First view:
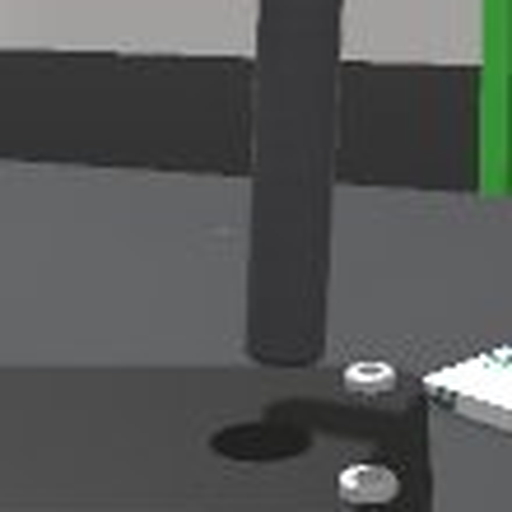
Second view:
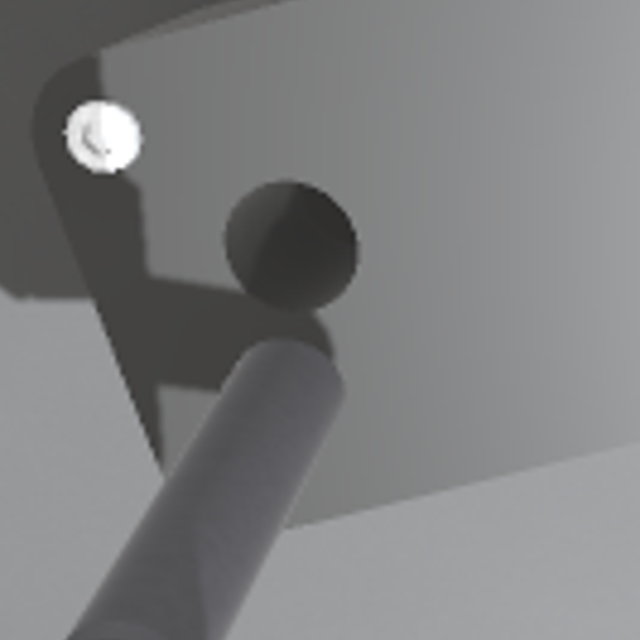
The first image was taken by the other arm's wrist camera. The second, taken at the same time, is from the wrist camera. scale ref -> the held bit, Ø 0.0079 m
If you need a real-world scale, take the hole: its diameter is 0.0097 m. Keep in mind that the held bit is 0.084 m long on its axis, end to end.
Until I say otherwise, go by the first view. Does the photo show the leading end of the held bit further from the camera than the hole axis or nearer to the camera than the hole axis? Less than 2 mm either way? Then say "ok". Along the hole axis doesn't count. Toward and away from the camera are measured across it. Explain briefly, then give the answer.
The first view: leading end at (284, 361), hole at (261, 441)
The second view: leading end at (292, 383), hole at (291, 247)
Let g be the gap along the axis, d the offset away from the first view's camera, and s the offset to the right in the first view
s ≈ 2.4 mm
In the first view it looks 7.6 mm out along the axis: 0.92 g + 0.39 d = 7.6
In the second view it looks 7.2 mm across the axis (down is positive): 0.94 d - 0.35 s = 7.2
Solving: g = 4.6 mm, d = 8.6 mm
Answer: Further
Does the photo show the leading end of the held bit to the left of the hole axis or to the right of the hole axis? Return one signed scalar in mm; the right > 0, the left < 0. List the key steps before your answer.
Leading end at (284, 361), hole at (261, 441)
Gap along the axis ≈ 4.7 mm
Pushed straight in, it lands at (285, 406)
Its miss has a component of 25.2 px to the right
Scale that way ≈ 10.57 px/mm
Offset = 25.2 / 10.57 = 2.4 mm
Answer: 2.4
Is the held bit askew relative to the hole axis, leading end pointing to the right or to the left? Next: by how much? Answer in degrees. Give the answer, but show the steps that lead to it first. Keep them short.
Leading end at (284, 361)
30 mm back along its center line: (298, 43)
If it were straight, that would be at (277, 47)
The difference has a component of 22.5 px to the right
At about 10.99 px/mm, that's 22.5 / 10.99 = 2.0 mm
Its back end leans asin(2.0 / 30) = 4° that way, so its leading end points to the left
Answer: 4 degrees left
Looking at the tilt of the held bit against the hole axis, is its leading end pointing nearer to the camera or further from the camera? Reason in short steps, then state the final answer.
If it were straight, the held bit would be seen about 70° from end-on
It's seen about 79° from end-on
Its back end leans 79 - 70 = 9° further from the camera, so its leading end points nearer to the camera
Answer: Nearer
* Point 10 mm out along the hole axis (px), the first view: (258, 339)
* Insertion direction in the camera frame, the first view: [0.04, 0.94, 0.35]
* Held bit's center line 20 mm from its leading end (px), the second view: (212, 526)
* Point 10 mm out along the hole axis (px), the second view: (252, 280)
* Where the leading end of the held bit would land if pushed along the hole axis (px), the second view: (309, 365)
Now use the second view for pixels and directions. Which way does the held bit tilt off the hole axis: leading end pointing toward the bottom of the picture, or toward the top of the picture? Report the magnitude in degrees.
10 degrees up
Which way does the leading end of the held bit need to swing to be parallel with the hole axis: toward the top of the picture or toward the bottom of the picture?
Down
